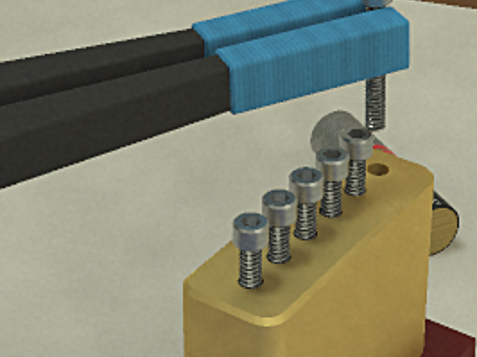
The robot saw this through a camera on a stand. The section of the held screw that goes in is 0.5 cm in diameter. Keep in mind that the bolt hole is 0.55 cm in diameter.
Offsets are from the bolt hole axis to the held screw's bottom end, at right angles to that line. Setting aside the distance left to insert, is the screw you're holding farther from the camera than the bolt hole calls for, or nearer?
Farther
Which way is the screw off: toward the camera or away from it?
Away from the camera, 2.3 mm.
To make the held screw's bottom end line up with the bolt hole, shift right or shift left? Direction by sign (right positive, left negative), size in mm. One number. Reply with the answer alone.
1.1
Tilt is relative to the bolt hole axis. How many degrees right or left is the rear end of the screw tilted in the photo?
2° left.
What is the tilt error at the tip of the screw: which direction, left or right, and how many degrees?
Right, 2°
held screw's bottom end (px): [375, 127]
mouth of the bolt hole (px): [377, 169]
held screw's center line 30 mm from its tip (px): [376, 17]
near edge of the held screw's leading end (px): [374, 132]
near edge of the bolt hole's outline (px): [377, 175]
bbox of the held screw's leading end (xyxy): [365, 121, 385, 132]
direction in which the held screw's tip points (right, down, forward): [0.03, 0.90, 0.44]
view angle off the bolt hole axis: 58 degrees
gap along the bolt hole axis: 10.3 mm
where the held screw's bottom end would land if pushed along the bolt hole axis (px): [373, 164]
